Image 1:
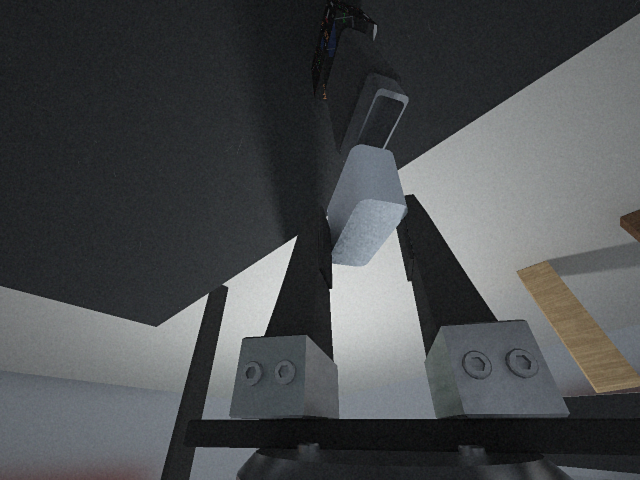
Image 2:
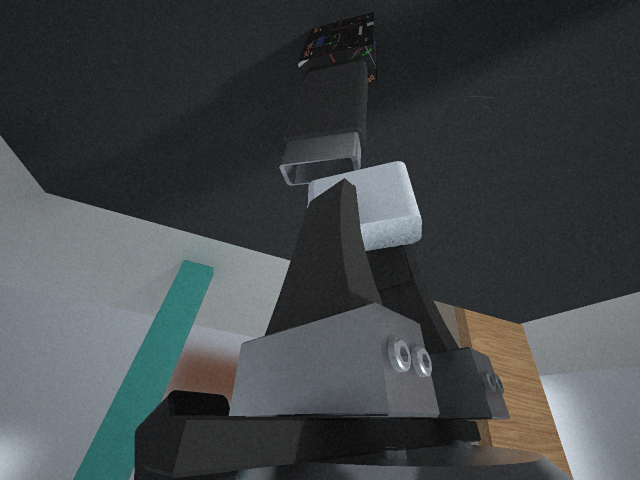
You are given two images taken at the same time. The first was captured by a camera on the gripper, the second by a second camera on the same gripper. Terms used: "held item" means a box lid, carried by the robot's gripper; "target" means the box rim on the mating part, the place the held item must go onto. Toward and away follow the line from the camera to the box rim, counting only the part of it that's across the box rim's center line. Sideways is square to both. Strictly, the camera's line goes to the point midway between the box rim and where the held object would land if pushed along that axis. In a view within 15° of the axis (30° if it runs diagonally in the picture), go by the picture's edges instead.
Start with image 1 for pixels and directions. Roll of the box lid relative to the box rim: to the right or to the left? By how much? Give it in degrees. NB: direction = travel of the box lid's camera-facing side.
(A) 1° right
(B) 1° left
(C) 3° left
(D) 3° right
C

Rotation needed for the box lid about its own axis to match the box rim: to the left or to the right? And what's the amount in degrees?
right, 3°

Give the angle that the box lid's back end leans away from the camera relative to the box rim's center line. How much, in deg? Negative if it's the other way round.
4

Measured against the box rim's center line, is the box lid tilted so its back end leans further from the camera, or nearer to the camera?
further

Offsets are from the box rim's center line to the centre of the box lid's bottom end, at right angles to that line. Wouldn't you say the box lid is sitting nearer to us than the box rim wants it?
No

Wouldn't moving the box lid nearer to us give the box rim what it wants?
Yes

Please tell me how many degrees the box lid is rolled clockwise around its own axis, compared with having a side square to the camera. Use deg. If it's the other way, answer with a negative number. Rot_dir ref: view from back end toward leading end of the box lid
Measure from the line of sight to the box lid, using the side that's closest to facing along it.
25

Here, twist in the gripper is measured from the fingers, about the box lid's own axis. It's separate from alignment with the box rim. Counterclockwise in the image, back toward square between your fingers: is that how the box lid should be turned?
Yes

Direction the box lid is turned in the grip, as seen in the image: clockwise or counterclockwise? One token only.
clockwise

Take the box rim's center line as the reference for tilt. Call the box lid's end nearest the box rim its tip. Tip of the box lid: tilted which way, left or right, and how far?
6° to the right
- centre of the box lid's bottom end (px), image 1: (356,186)
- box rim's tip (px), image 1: (373,138)
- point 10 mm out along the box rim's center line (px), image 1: (378,150)
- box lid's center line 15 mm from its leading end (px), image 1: (359,210)
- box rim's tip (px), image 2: (319,171)
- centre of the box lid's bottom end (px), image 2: (357,185)
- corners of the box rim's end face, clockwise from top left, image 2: (278,165), (356,155), (360,178), (287,185)
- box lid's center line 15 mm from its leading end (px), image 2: (360,210)
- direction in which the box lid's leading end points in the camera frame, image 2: [0.00, -0.80, 0.59]
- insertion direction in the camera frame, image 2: [0.12, -0.80, 0.59]
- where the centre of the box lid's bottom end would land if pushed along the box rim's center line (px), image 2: (358,170)
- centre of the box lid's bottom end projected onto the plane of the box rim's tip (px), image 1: (353,173)

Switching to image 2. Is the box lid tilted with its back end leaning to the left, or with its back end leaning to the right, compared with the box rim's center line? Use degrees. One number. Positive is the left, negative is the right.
-7

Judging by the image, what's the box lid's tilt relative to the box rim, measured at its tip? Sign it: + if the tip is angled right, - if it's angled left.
-7°
